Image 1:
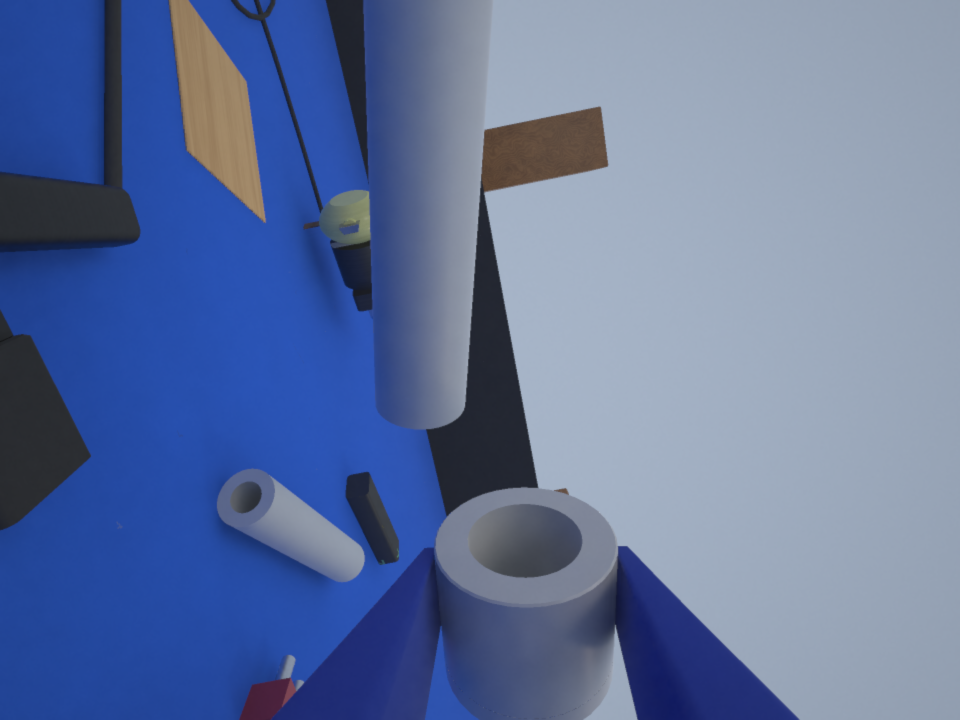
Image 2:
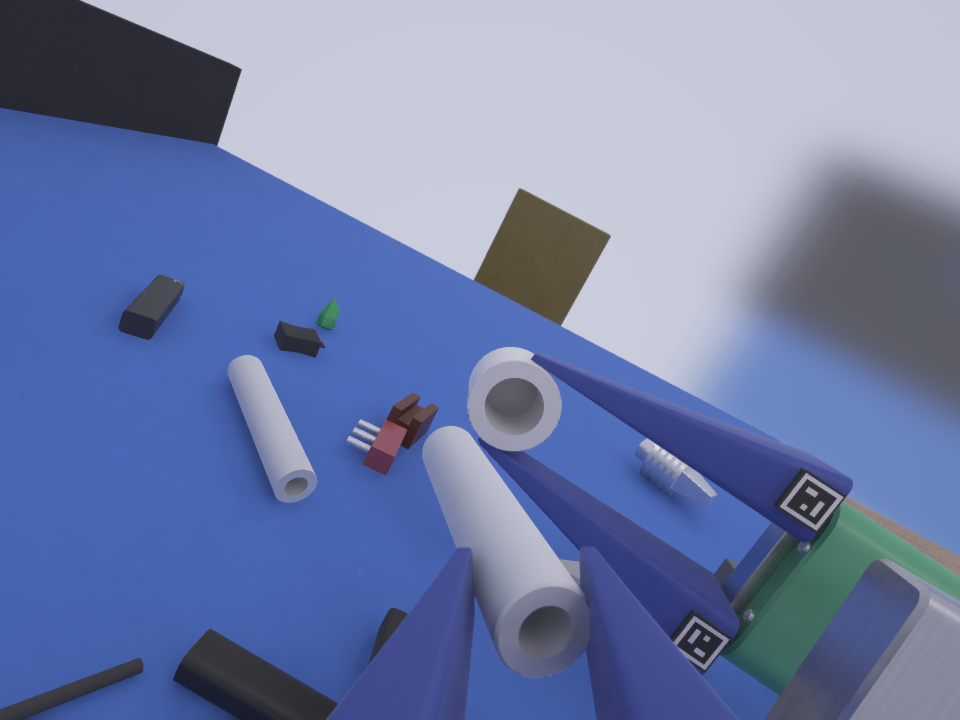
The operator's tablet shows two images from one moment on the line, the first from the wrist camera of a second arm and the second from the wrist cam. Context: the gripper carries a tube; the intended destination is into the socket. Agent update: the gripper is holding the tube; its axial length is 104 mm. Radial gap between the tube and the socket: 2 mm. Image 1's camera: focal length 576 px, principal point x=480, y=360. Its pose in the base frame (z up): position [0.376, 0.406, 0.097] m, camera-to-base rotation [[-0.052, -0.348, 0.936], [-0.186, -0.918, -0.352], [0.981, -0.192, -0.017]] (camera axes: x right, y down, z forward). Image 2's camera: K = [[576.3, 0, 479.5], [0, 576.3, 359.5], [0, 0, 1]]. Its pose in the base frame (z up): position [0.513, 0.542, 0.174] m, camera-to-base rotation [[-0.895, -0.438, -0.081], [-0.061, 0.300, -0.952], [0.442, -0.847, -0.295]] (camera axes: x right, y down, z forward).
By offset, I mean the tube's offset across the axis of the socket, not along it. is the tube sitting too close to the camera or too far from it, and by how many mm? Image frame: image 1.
too far from the camera, 17.4 mm

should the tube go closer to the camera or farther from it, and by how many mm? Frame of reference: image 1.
closer to the camera, 17.4 mm

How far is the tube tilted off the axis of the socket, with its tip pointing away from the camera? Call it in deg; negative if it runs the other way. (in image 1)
11.3

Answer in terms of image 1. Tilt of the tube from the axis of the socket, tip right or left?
Left

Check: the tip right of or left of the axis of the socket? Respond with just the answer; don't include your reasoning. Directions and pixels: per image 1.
Left

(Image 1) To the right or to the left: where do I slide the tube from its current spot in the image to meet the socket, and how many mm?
To the right, 20.1 mm
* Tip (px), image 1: x=420, y=401
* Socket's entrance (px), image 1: x=524, y=537
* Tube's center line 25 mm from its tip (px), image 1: x=422, y=297
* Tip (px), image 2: x=449, y=452
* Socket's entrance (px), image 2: x=514, y=406
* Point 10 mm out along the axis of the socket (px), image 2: x=515, y=413
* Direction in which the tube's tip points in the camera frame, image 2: [-0.22, -0.17, 0.96]
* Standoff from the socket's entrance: 24.3 mm
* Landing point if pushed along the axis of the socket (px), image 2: x=452, y=431
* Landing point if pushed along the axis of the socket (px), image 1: x=429, y=496

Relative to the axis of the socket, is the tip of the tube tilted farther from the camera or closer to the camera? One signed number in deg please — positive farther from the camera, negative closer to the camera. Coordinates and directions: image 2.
0.5
